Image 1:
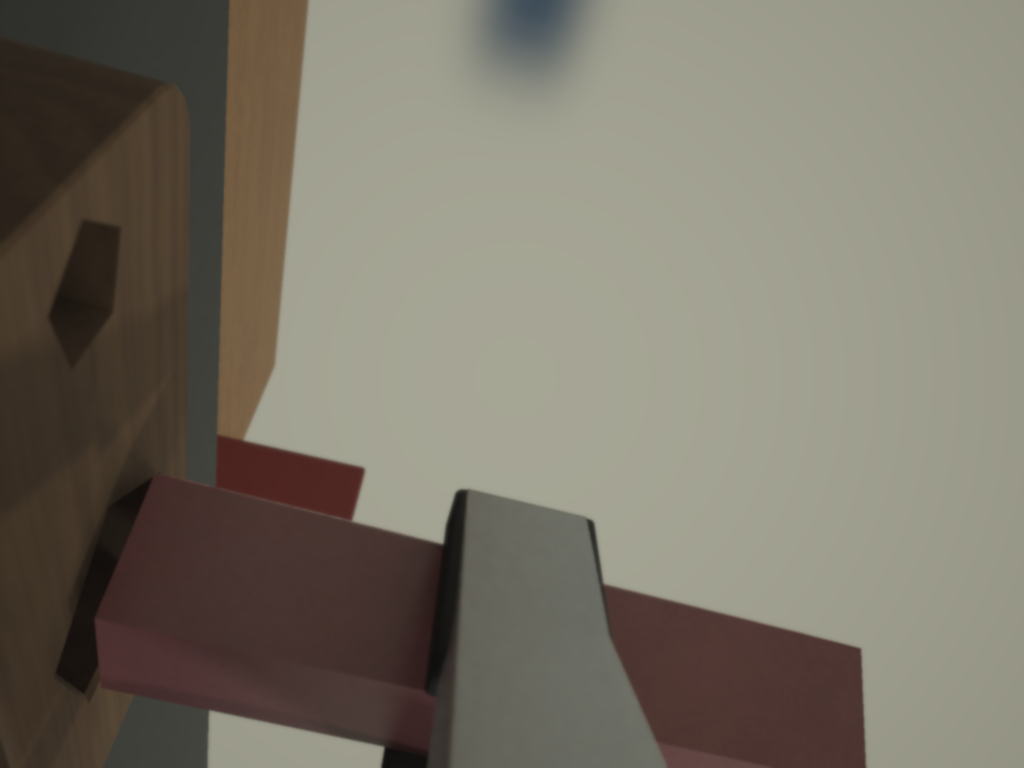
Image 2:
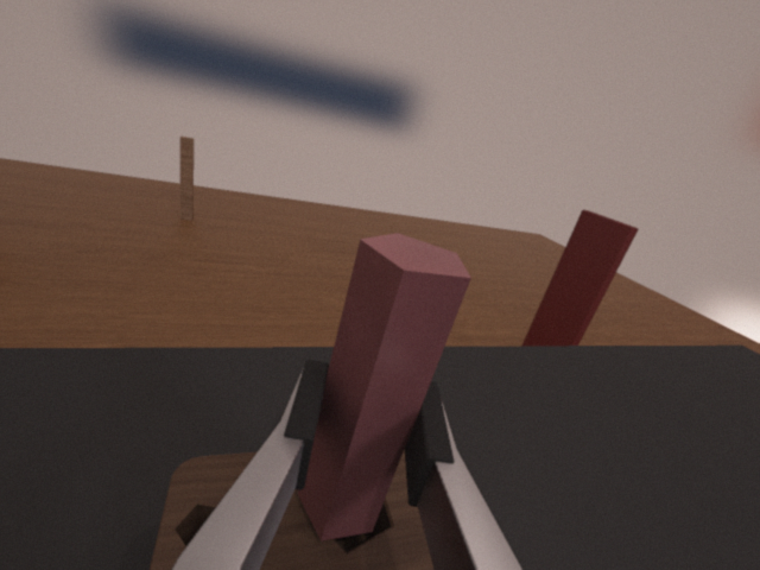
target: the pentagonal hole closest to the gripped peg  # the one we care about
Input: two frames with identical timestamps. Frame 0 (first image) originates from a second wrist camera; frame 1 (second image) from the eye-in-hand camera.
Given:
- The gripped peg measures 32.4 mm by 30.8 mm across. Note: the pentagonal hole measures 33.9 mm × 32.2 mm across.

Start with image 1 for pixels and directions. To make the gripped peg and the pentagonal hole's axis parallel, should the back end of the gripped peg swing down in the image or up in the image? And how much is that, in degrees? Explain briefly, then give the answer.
Leading end at [140, 568]
50 mm back along its center line: [469, 644]
If it were straight, that would be at [472, 635]
The difference has a component of 9.4 px down in the image
At about 6.8 px/mm, that's 9.4 / 6.8 = 1.4 mm
Its back end leans asin(1.4 / 50) = 2° that way, so its leading end points up in the image
Final answer: up, 2°
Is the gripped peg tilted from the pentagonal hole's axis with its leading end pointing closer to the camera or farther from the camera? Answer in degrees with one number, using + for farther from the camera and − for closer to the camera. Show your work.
If it were straight, the gripped peg would be seen about 77° from end-on
It's seen about 78° from end-on
Its back end leans 78 - 77 = 1° farther from the camera, so its leading end points closer to the camera
Final answer: -1
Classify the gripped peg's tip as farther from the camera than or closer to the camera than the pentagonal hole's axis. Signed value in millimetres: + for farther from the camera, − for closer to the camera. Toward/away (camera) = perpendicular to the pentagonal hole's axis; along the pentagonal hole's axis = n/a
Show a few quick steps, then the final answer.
Image 1: leading end at [140, 568], pentagonal hole at [115, 585]
Image 2: leading end at [339, 501], pentagonal hole at [352, 505]
Let g be the gap along the axis, d the offset away from image 1's camera, and s the offset downward in image 1
s ≈ -3.0 mm
In image 1 it looks 2.5 mm out along the axis: 0.97 g + 0.25 d = 2.5
In image 2 it looks -0.1 mm out along the axis: 0.58 g + 0.69 d - 0.43 s = -0.1
Solving: g = 4.0 mm, d = -5.3 mm
Final answer: -5.3
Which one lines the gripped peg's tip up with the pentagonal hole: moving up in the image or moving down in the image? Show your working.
Leading end at [140, 568], pentagonal hole at [115, 585]
Gap along the axis ≈ 3.9 mm
Pushed straight in, it lands at [112, 562]
Its miss has a component of 21.4 px up in the image
Scale that way ≈ 7.17 px/mm
Offset = 21.4 / 7.17 = 3.0 mm
Final answer: down
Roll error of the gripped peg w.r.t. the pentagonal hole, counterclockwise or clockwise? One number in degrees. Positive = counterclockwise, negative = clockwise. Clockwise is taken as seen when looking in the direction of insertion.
-16
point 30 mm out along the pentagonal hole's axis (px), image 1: [313, 624]
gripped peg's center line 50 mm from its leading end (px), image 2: [368, 408]
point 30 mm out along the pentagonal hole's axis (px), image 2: [366, 453]
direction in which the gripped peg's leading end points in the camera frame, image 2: [-0.25, 0.88, 0.40]
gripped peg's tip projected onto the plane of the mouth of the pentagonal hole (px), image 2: [337, 507]
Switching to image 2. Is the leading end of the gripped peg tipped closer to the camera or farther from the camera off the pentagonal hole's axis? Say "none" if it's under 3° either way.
none
